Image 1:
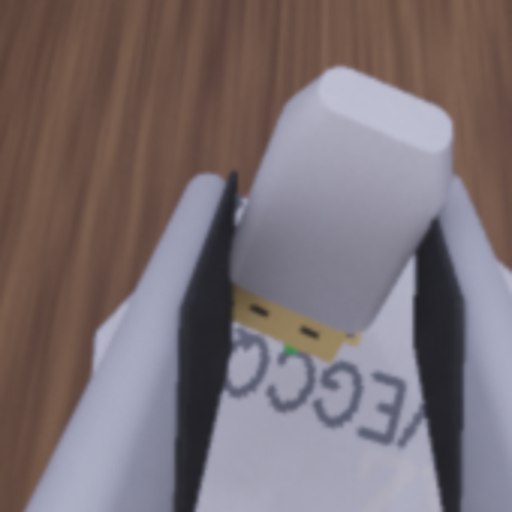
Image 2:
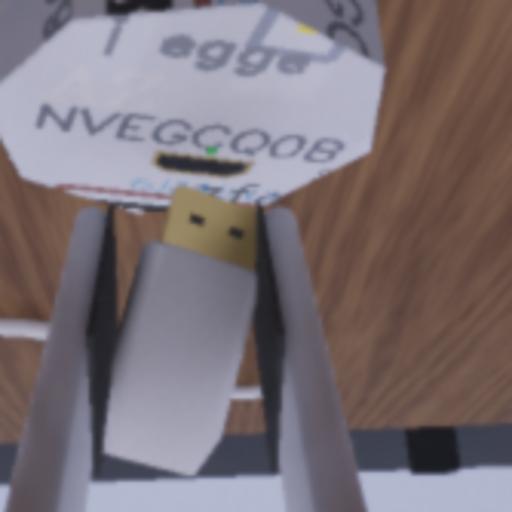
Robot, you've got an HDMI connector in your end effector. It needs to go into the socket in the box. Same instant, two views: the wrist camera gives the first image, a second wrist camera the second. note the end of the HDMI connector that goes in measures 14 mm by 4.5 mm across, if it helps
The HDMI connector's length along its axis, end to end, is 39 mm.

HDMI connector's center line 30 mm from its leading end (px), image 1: (357, 166)
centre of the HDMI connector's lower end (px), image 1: (281, 323)
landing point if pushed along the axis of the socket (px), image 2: (216, 150)
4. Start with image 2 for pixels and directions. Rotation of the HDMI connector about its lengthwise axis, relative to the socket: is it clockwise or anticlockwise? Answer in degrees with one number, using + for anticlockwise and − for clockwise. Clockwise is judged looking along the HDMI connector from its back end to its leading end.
-1
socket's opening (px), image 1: (306, 303)
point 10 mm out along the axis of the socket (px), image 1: (302, 276)
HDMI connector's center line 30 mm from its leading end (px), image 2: (164, 400)
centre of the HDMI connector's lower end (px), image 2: (219, 200)
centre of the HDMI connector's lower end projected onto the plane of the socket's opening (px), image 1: (285, 344)
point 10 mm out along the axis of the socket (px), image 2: (203, 224)
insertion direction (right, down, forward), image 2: [-0.04, -0.92, 0.38]
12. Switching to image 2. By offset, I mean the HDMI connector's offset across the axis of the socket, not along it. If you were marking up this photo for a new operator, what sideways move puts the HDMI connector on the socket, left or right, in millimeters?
Left, 2.5 mm
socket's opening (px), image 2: (200, 165)
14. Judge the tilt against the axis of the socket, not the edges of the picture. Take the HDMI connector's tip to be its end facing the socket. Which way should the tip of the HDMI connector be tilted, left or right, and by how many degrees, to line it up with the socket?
Left, 18 degrees
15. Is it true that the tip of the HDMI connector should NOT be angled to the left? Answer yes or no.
no
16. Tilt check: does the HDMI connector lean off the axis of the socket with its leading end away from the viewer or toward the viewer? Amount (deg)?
toward, 12°
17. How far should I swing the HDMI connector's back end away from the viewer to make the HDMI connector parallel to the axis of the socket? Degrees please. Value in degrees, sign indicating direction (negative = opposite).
-12
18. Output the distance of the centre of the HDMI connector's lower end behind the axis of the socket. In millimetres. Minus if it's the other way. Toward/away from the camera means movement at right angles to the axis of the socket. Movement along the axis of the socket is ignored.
-4.7
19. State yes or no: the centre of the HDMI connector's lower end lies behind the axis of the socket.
no
